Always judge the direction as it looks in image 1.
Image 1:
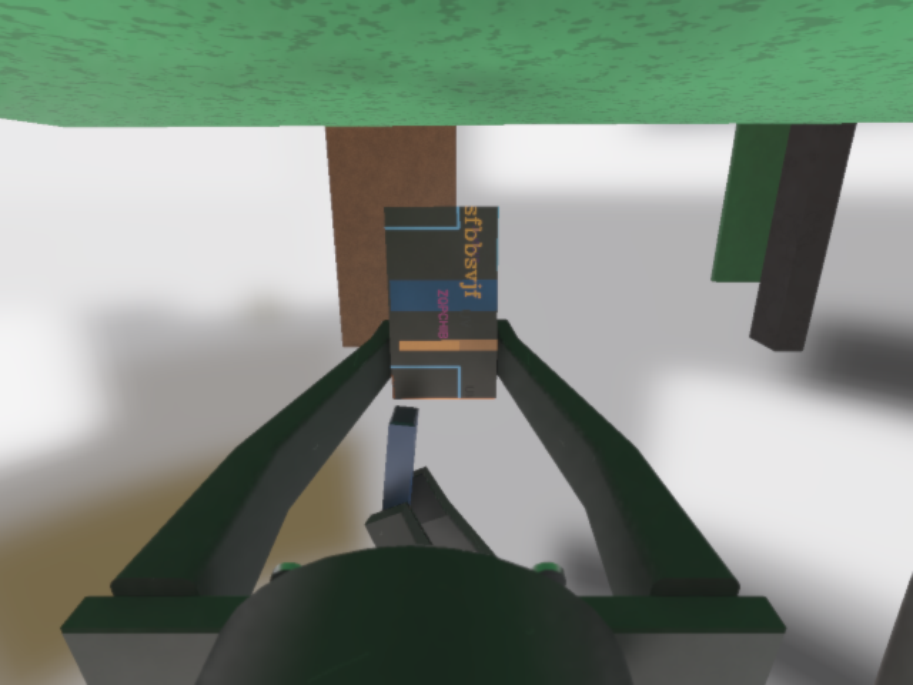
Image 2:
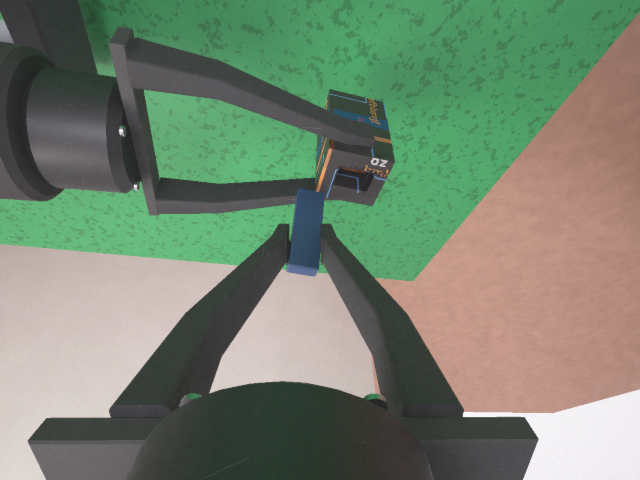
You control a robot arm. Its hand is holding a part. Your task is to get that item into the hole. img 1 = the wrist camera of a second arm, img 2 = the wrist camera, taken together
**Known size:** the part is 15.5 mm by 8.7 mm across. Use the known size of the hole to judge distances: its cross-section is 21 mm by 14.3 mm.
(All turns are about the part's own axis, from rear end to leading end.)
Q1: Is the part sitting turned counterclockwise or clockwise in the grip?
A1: counterclockwise
